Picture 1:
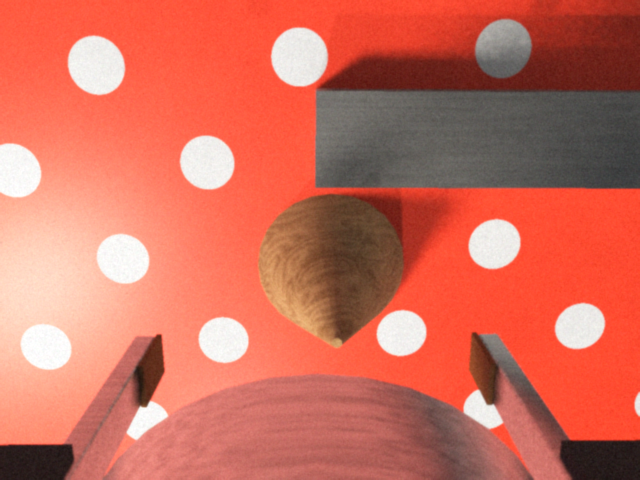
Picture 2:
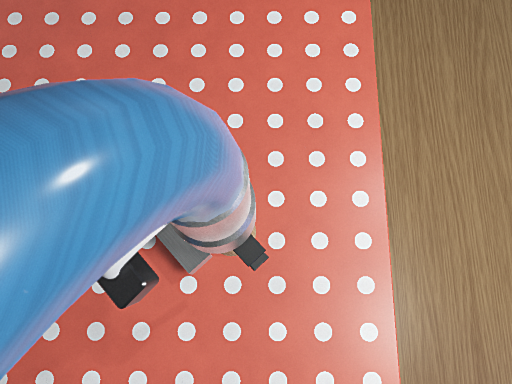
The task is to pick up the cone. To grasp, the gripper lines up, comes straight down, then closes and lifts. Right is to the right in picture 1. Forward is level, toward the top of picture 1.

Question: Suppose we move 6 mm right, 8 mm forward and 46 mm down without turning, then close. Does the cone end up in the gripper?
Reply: No.

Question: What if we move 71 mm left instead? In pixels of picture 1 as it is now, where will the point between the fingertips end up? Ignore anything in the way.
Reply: [59, 352]

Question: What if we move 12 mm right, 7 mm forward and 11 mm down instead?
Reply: [357, 312]

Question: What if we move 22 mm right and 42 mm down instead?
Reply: [378, 296]

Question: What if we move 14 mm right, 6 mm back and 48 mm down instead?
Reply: [355, 304]

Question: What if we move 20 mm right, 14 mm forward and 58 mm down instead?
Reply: [371, 243]

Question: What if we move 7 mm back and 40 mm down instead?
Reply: [316, 317]

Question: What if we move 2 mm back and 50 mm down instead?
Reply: [316, 293]
